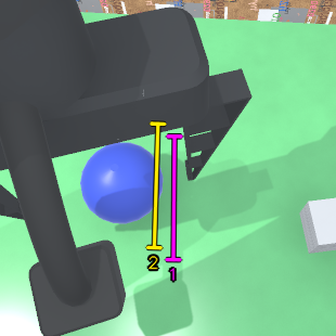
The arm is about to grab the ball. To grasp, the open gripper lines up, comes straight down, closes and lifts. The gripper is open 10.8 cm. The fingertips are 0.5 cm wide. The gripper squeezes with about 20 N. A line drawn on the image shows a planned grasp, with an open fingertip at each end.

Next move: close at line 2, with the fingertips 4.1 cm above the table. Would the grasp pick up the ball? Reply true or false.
false
